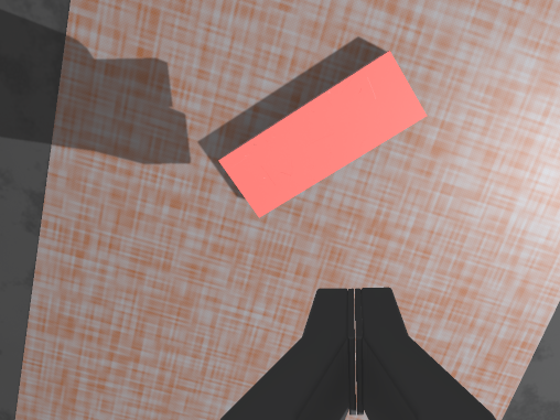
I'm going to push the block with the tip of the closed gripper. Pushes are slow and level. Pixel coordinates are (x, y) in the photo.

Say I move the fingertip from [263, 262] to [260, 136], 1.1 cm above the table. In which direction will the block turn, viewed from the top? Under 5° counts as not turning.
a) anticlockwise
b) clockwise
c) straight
b
